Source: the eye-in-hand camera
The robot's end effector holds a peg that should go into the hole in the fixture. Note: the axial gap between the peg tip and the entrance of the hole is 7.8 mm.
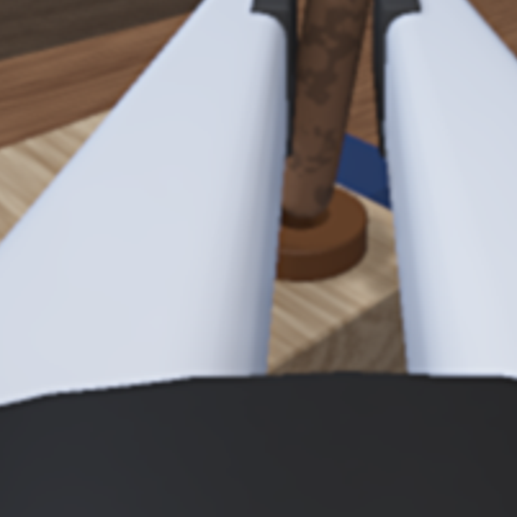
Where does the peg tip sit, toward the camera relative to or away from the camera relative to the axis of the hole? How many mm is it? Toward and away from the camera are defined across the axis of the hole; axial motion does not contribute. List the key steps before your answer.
Tip at (299, 212), hole at (301, 214)
Gap along the axis ≈ 7.8 mm
Pushed straight in, it lands at (300, 253)
Its miss has a component of 39.4 px toward the camera
Scale that way ≈ 3.53 px/mm
Offset = 39.4 / 3.53 = 11.2 mm
So: Toward, 11.2 mm

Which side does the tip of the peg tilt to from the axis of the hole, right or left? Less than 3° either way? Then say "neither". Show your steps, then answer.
Tip at (299, 212)
30 mm back along its center line: (332, 34)
If it were straight, that would be at (297, 32)
The difference has a component of 34.9 px right
At about 7.26 px/mm, that's 34.9 / 7.26 = 4.8 mm
Its upper end leans asin(4.8 / 30) = 9° that way, so its tip points left
So: Left

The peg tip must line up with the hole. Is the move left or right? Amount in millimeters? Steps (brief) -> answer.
Tip at (299, 212), hole at (301, 214)
Gap along the axis ≈ 7.8 mm
Pushed straight in, it lands at (300, 253)
Its miss has a component of 1.8 px left
Scale that way ≈ 6.37 px/mm
Offset = 1.8 / 6.37 = 0.3 mm
So: Right, 0.3 mm
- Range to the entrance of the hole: 17.0 cm
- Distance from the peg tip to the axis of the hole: 11.2 mm
